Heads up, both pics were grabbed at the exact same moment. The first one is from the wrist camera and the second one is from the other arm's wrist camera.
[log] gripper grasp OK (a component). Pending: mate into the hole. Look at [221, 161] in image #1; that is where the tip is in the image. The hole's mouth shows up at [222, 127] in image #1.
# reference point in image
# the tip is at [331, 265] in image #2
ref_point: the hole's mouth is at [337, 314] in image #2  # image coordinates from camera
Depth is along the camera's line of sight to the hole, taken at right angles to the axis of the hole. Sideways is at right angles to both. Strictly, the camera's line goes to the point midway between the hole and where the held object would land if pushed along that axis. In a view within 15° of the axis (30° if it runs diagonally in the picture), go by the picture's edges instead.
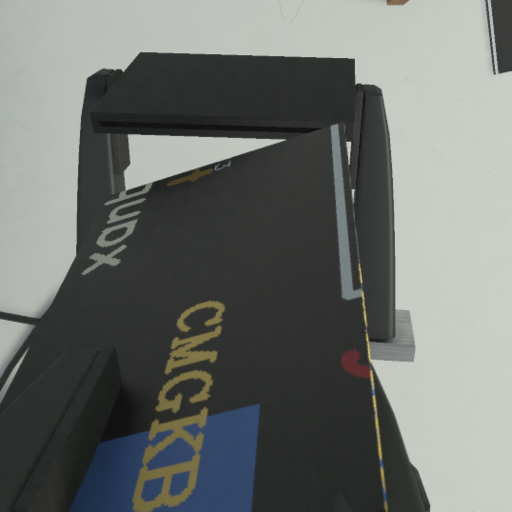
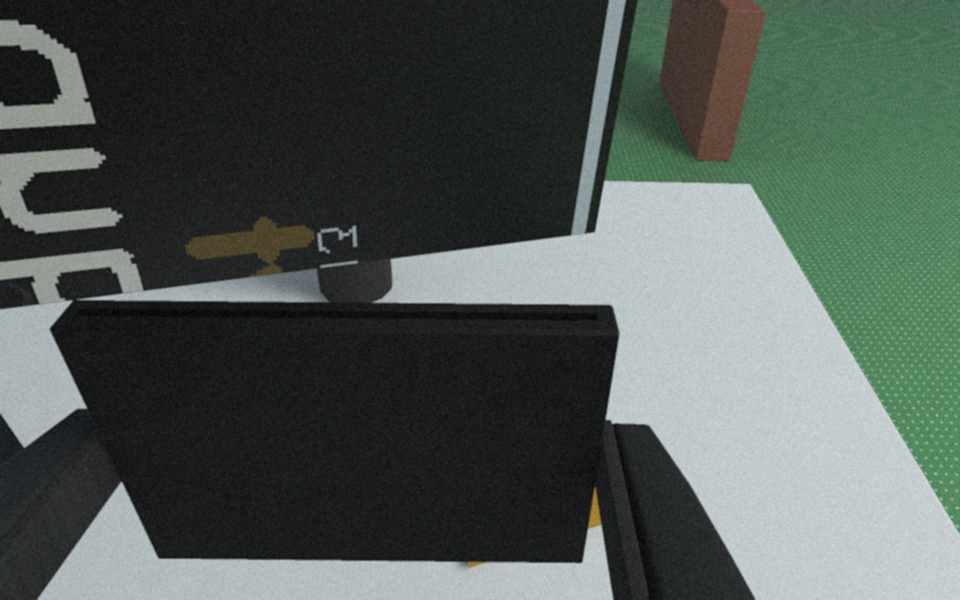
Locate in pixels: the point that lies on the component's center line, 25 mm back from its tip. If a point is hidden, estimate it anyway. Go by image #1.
[206, 227]

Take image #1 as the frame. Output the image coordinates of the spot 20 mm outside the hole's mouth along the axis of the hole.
[204, 171]

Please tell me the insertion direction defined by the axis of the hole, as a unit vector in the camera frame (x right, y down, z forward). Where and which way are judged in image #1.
[0.04, -0.55, 0.83]

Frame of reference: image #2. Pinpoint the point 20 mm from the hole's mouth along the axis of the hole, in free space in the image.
[309, 131]

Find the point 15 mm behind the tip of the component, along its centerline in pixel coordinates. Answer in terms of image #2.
[317, 106]

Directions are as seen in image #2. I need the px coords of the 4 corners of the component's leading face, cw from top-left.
[12, 303], [578, 231], [582, 235], [10, 309]

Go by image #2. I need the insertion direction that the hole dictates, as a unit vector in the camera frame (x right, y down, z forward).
[0.00, 0.81, 0.59]

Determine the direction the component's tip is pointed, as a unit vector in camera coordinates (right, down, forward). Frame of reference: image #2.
[-0.06, 0.81, 0.59]

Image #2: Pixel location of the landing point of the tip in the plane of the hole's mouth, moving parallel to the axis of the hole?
[341, 337]

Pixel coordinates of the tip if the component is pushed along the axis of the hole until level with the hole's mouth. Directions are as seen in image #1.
[228, 143]

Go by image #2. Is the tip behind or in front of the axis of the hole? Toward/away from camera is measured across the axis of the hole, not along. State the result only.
In front

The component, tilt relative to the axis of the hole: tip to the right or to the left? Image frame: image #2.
Left

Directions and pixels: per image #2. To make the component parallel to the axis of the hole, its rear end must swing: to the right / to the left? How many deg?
3.1° left

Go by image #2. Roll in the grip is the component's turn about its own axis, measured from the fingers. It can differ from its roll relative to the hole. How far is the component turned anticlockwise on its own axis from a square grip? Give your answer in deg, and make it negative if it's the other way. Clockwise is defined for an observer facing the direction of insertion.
17.5

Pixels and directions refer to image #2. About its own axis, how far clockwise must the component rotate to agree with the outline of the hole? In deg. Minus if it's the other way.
19.5

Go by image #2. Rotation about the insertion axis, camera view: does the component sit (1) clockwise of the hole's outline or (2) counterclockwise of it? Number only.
2

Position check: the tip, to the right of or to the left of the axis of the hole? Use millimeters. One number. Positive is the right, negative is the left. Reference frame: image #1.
2.5

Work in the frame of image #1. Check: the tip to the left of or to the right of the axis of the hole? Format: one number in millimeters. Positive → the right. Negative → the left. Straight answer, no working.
2.5
